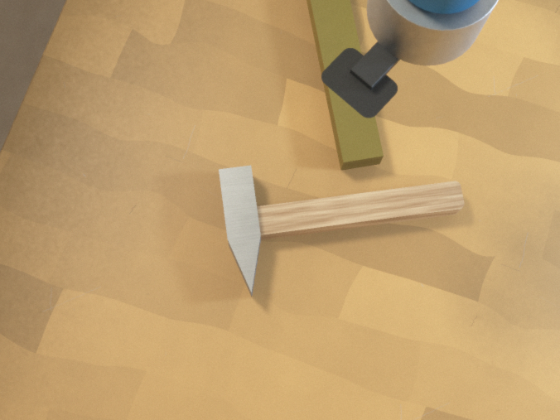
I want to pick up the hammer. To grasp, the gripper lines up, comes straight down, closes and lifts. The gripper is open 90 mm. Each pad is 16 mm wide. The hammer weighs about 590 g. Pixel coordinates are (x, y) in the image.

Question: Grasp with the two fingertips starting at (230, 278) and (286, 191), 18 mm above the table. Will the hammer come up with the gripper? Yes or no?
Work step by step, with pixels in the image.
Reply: Way in: clear.
The fingers overlap it by 10 mm from their tips.
They meet a corner or a slope.
That's too steep for friction to hold.
Answer: No
